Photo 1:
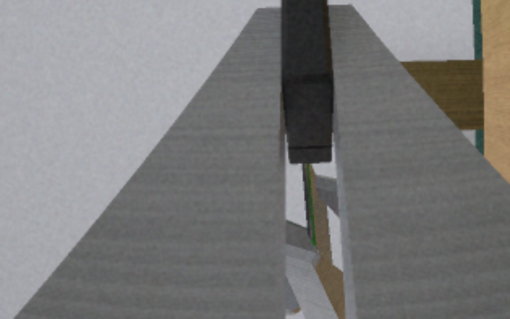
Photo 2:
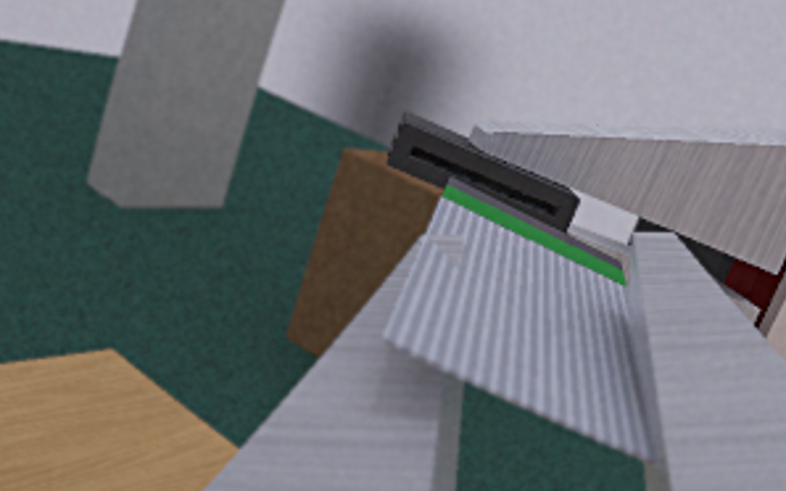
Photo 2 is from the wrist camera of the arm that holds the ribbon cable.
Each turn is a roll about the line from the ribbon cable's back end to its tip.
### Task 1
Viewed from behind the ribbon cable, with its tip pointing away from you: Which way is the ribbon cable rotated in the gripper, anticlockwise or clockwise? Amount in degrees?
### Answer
Clockwise, 28°
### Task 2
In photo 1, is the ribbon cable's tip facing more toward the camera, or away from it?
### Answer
Toward
